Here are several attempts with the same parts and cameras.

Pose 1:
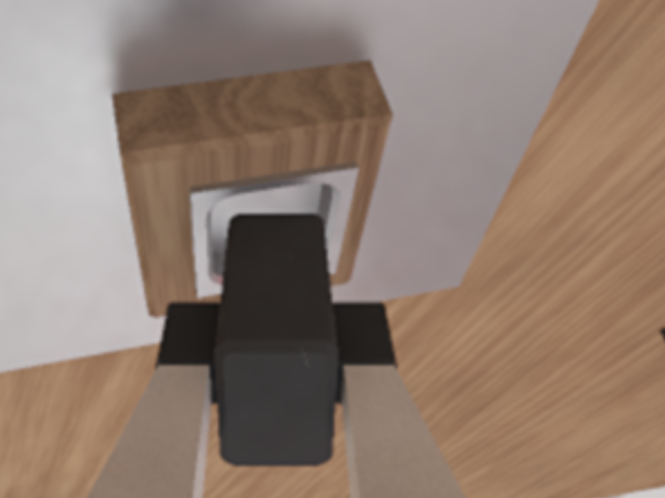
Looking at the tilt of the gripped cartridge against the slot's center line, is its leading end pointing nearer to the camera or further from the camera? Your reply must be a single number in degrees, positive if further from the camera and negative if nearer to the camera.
+27
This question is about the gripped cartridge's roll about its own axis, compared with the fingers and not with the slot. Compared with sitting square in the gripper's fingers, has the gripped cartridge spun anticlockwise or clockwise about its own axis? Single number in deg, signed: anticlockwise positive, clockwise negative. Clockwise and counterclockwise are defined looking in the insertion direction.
0
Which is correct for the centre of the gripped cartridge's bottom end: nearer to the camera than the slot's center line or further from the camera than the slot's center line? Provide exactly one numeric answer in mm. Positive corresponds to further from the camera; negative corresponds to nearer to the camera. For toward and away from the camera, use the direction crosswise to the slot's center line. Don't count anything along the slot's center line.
-0.1
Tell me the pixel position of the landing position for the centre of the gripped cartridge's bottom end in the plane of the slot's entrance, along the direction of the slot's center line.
[269, 238]

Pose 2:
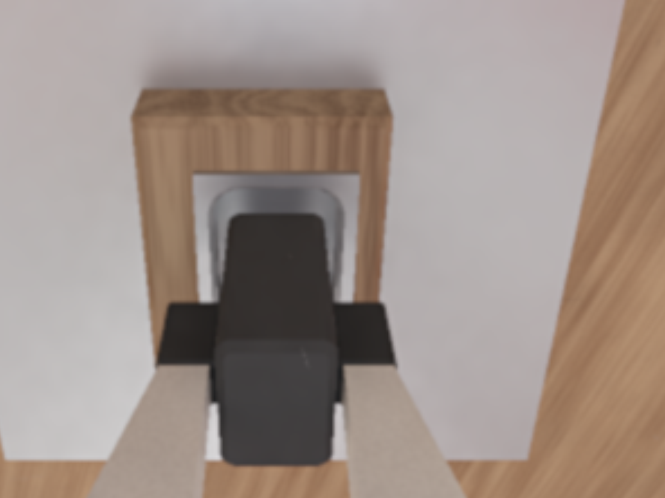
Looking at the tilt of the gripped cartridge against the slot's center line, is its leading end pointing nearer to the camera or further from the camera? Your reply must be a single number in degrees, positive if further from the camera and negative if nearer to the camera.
0
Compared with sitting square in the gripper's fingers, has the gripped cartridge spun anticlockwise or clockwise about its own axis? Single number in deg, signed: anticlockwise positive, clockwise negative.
0
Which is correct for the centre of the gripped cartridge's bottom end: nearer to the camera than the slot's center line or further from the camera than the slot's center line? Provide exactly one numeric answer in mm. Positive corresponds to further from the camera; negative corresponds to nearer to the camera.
0.0
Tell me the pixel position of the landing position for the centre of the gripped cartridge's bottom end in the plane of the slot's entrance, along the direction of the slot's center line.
[276, 261]

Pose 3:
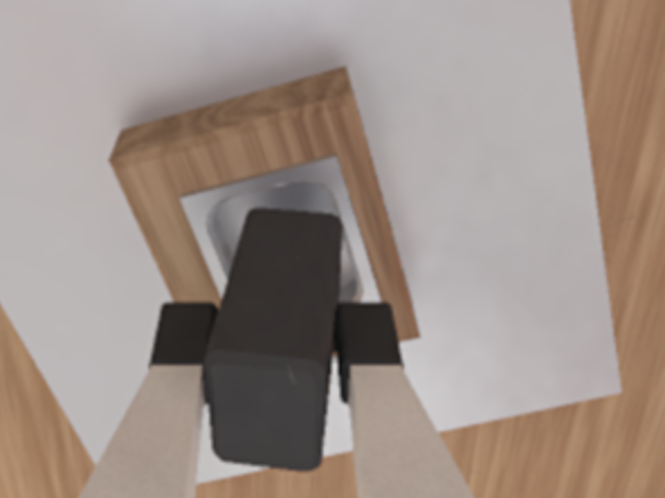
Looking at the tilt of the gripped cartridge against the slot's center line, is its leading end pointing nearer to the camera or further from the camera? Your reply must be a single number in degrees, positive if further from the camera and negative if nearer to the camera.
-5
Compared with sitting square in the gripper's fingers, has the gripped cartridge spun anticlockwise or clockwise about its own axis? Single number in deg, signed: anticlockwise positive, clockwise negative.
0
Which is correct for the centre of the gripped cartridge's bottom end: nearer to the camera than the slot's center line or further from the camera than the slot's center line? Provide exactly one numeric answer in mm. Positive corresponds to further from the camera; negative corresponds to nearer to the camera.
-2.5
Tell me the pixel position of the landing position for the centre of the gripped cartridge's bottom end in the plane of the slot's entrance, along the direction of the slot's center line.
[294, 248]

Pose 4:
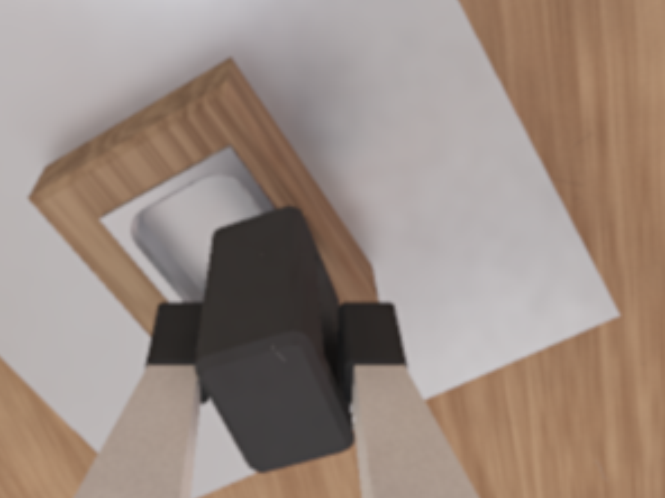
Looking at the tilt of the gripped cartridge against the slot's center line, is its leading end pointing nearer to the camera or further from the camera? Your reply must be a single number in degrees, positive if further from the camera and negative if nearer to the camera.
0
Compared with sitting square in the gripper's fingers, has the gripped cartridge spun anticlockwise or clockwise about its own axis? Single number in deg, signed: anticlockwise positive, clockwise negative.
+21
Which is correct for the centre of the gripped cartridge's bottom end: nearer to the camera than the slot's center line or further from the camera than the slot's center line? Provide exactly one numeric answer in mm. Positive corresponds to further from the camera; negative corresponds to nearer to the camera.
-2.8
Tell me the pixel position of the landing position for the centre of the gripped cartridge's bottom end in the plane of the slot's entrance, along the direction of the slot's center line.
[276, 246]

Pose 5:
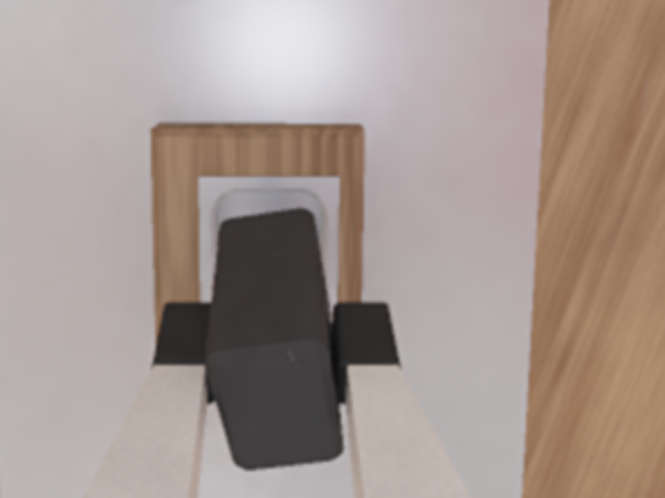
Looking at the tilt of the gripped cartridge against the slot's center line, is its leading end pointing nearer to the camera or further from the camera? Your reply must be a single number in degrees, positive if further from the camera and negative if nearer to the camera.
-20
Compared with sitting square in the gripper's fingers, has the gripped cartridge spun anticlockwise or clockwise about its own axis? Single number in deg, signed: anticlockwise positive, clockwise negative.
+10
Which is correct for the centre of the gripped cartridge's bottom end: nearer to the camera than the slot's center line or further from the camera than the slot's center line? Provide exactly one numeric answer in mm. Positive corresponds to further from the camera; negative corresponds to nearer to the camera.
-6.2
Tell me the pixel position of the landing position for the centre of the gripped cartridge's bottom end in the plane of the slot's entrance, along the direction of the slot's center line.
[276, 235]

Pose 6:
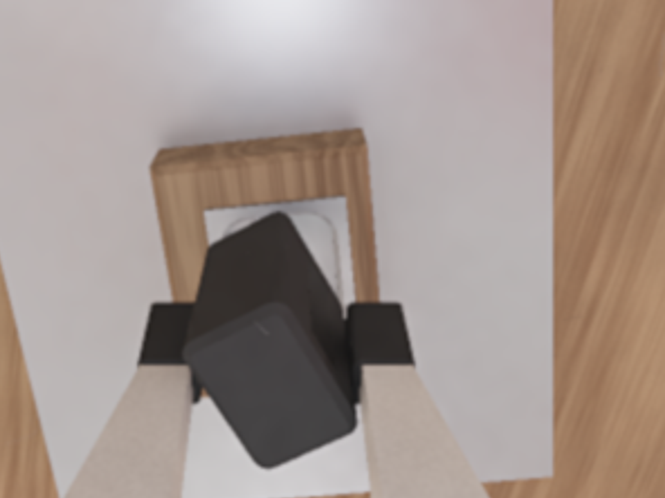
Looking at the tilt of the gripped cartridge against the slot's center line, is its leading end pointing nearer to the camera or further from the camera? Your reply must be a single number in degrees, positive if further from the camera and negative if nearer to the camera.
0
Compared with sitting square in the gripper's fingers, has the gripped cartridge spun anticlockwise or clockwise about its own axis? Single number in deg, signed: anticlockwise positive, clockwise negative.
+29
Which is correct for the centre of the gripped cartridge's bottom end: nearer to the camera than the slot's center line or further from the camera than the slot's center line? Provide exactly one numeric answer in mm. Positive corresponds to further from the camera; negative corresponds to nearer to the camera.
-11.4
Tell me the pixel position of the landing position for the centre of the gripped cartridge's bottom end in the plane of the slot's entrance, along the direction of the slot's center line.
[277, 236]

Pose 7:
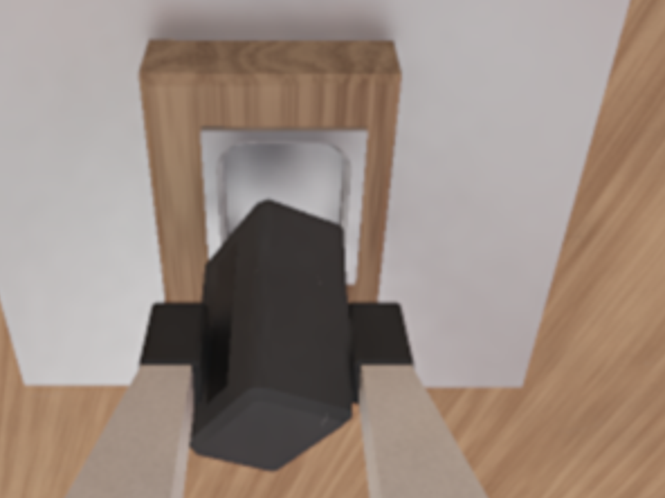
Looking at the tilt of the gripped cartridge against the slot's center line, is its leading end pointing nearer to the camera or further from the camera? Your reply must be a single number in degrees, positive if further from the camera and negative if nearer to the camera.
-12
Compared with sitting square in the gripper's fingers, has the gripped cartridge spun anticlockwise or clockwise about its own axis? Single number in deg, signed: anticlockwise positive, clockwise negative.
-29
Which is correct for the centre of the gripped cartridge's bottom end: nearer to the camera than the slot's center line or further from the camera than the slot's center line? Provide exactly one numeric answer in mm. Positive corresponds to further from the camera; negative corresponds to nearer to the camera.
0.0
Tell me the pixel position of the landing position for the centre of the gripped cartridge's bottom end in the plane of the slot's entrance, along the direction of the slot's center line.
[273, 212]

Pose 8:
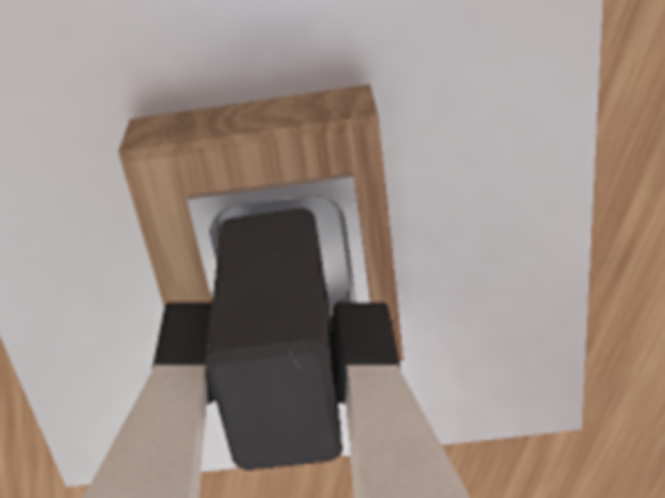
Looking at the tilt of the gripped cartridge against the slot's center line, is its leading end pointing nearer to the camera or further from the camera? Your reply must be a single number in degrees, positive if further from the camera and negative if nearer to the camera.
0
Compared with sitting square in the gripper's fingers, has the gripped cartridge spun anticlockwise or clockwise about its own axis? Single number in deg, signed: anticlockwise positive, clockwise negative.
+9
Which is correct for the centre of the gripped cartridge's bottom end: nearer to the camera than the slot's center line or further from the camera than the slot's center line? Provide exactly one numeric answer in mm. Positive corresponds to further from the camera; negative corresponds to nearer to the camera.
-2.0
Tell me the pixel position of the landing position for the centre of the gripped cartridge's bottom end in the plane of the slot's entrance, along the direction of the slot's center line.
[276, 263]
